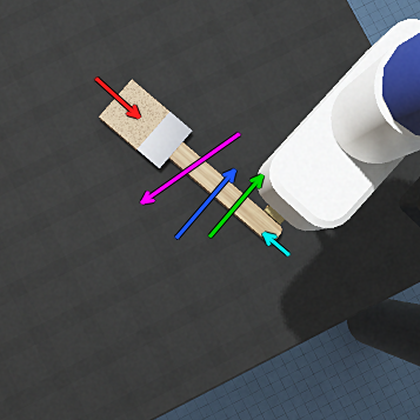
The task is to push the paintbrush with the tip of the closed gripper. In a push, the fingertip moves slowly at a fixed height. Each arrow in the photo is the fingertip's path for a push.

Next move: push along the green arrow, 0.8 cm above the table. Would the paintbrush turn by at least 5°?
Yes.
